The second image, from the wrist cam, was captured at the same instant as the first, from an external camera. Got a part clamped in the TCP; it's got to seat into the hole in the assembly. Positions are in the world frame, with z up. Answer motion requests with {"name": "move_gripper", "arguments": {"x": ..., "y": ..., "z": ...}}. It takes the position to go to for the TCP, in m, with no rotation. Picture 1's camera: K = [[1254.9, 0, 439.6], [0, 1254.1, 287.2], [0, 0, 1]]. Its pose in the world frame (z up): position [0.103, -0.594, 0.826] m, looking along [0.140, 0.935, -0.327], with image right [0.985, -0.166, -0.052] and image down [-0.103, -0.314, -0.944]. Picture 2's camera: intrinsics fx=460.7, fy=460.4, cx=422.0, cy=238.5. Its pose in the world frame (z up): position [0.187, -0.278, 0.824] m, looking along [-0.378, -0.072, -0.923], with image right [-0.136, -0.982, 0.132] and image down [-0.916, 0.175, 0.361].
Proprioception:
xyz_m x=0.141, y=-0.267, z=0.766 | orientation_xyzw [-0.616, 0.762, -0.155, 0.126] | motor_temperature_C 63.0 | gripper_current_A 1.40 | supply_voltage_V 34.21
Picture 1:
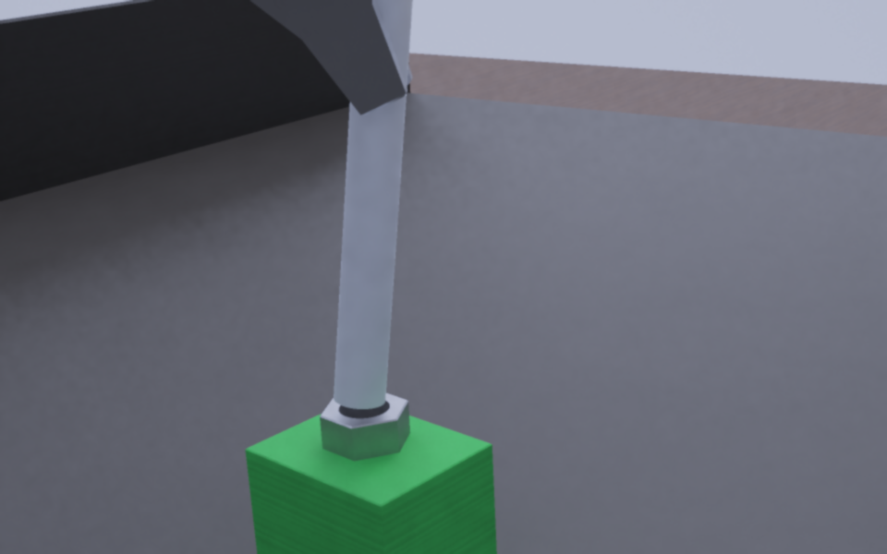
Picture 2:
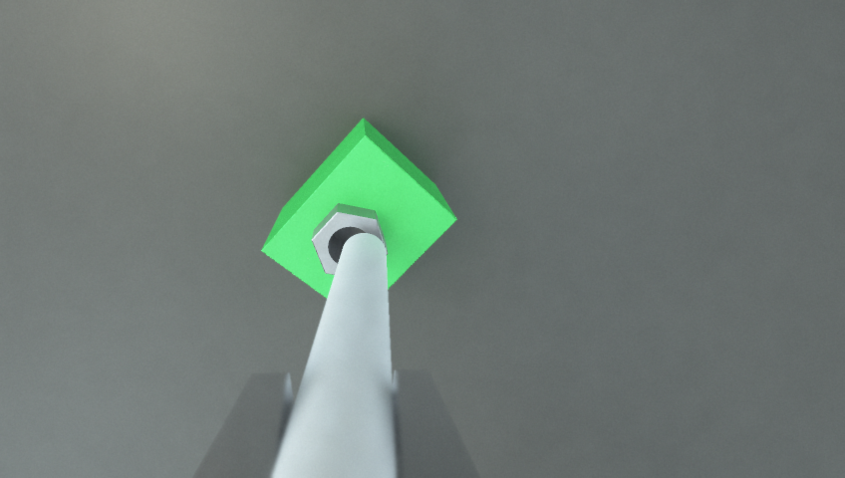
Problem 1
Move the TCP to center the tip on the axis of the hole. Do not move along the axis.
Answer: {"name": "move_gripper", "arguments": {"x": 0.142, "y": -0.263, "z": 0.766}}

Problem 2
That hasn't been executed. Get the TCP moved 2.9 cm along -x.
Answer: {"name": "move_gripper", "arguments": {"x": 0.112, "y": -0.267, "z": 0.766}}
